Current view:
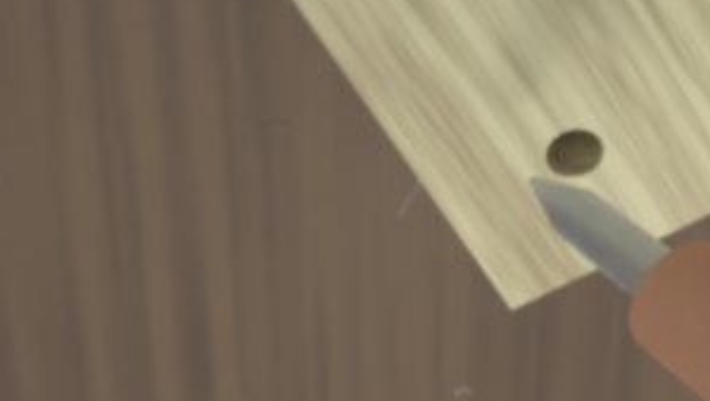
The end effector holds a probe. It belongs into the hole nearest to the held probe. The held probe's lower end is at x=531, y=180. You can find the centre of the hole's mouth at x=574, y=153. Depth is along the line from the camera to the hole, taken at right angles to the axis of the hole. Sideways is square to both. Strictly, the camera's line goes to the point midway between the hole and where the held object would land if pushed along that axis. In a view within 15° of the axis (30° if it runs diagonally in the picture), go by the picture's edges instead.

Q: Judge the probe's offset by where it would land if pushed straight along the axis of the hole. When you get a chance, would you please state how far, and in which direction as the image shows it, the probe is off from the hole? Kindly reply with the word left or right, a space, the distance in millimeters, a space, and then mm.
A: left 4.8 mm

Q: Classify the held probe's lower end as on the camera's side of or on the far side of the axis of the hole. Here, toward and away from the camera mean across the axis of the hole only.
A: Camera's side

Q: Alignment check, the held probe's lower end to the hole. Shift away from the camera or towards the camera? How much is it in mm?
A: 3.6 mm away

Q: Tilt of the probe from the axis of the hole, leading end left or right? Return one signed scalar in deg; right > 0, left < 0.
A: -22

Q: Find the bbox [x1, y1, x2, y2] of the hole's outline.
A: [545, 129, 603, 177]

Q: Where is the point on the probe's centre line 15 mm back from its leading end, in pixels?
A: x=617, y=246

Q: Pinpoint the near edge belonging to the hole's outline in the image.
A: x=567, y=131

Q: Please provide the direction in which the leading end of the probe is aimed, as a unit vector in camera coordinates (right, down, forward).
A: [-0.33, -0.42, 0.85]

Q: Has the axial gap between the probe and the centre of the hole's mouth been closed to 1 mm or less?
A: No

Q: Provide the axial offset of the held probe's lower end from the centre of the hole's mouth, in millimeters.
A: 7.2

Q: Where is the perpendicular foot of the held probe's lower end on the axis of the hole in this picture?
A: x=588, y=193

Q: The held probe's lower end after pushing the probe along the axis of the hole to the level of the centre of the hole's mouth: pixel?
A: x=519, y=140

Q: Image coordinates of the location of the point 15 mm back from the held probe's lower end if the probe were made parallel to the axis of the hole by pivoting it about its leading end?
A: x=559, y=270
